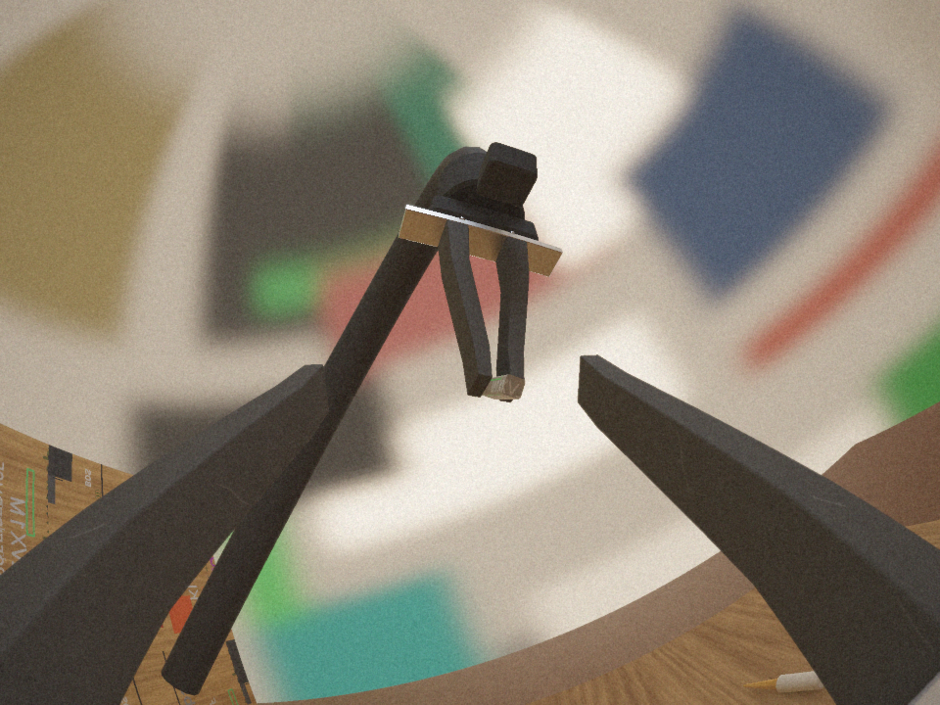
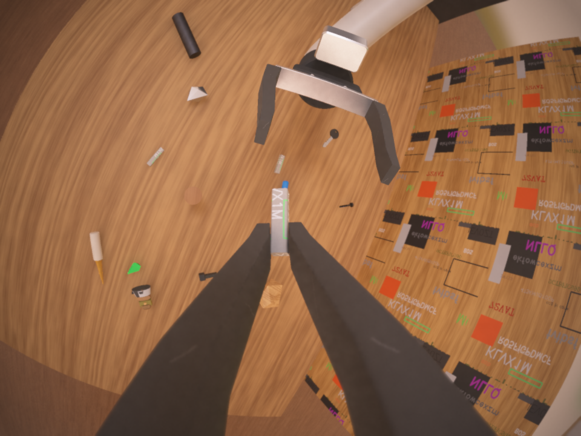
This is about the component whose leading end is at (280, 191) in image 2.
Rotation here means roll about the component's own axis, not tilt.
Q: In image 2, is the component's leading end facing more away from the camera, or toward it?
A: away
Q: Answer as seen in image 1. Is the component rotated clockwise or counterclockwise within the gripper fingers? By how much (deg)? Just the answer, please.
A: clockwise, 9 degrees
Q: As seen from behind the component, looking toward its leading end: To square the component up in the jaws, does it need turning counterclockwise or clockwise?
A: clockwise
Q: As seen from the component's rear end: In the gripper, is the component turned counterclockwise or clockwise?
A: counterclockwise
